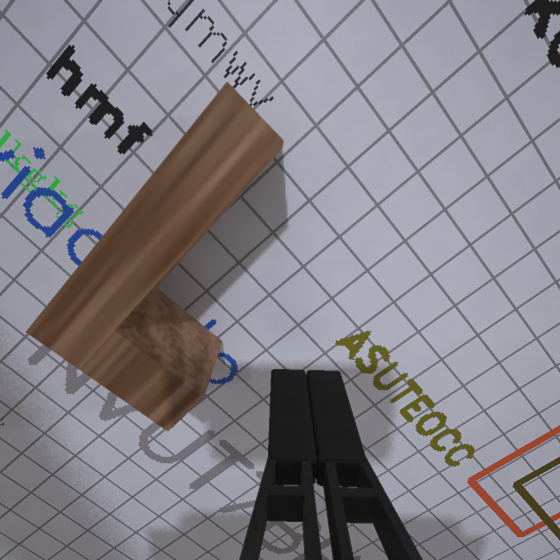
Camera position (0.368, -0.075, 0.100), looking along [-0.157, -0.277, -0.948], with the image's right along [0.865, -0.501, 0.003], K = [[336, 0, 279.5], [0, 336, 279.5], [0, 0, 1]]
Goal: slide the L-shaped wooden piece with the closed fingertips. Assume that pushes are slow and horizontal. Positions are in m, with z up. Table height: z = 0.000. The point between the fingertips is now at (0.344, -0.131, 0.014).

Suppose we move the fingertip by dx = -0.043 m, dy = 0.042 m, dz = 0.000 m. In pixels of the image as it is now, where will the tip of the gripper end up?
(104, 335)

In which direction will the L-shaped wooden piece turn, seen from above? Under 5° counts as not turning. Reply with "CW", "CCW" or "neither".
CW

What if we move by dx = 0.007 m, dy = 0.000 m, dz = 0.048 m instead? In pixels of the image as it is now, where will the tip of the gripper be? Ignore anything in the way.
(365, 540)

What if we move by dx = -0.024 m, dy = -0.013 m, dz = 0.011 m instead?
(258, 471)

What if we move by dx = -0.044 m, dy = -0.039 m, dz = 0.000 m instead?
(248, 515)

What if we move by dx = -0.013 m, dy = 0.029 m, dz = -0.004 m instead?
(218, 318)

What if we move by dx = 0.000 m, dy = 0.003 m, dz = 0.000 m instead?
(300, 372)
